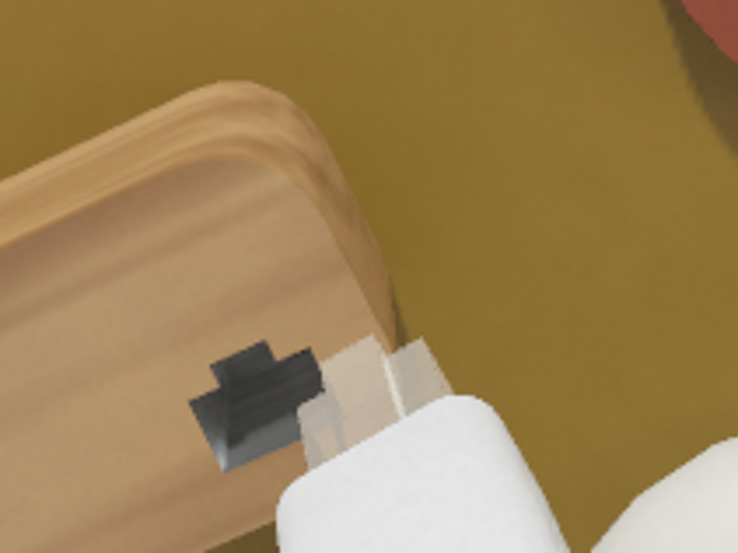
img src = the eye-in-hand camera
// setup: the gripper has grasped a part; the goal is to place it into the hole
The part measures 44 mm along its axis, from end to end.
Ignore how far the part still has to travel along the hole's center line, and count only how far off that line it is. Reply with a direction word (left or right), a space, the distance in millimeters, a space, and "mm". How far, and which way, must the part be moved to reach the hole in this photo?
left 10 mm
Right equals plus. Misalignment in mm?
10 mm
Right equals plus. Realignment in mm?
-10 mm
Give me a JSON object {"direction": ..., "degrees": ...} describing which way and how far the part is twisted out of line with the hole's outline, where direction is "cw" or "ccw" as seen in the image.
{"direction": "ccw", "degrees": 3}
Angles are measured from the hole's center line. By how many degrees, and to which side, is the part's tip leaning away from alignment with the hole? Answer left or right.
6 degrees, left
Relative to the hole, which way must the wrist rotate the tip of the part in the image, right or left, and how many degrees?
Right, 6 degrees
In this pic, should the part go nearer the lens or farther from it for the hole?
Farther
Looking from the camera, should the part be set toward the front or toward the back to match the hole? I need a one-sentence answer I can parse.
It should be set toward the back.
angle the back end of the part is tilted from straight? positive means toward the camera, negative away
+3°
